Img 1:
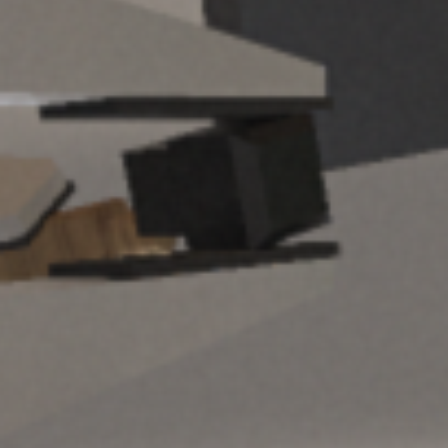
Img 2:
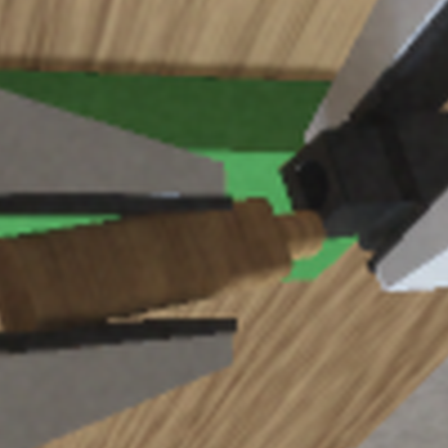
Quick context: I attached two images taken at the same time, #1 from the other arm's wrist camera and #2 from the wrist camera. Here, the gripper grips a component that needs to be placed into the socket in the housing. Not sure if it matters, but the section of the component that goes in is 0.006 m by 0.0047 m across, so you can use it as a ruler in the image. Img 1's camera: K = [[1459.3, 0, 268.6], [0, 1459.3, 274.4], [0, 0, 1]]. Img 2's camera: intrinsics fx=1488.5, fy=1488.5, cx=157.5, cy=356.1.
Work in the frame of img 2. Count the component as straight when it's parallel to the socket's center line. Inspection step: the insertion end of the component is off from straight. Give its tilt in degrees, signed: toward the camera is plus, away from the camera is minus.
-9°
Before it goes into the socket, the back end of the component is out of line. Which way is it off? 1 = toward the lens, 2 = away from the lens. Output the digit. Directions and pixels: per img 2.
1
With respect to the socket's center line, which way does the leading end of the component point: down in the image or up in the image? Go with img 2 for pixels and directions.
up
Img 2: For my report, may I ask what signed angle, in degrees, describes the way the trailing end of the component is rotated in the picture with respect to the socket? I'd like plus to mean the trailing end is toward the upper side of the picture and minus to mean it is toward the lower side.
-4°
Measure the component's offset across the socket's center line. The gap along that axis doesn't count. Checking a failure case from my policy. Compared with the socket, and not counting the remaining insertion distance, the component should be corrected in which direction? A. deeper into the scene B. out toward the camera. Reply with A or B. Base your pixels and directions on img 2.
A
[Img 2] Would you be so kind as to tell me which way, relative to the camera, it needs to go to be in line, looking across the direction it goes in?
Away from the camera
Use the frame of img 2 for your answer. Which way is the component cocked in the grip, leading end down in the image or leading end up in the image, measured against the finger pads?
up
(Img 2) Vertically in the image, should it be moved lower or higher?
Higher
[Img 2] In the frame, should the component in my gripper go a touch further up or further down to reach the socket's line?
up
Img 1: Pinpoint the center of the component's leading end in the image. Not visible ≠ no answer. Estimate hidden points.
[164, 228]
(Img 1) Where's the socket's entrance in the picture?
[159, 184]
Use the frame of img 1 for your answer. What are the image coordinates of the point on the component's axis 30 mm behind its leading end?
[18, 261]
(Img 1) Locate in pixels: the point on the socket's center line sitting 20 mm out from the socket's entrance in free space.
[65, 188]
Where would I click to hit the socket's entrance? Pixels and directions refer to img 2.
[311, 185]
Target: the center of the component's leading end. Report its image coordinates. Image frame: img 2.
[307, 233]
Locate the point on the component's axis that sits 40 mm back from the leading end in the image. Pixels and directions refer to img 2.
[67, 278]
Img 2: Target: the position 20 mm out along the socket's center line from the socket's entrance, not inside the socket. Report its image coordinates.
[184, 192]
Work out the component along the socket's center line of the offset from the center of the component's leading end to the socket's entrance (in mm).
2.2 mm
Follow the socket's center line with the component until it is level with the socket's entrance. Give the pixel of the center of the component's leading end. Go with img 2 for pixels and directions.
[320, 232]
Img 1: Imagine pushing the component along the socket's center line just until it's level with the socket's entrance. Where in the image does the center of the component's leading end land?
[175, 228]
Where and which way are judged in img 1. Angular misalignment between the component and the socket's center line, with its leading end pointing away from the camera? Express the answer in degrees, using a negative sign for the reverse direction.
5
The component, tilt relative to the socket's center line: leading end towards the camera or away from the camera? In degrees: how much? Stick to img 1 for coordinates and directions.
away, 5°
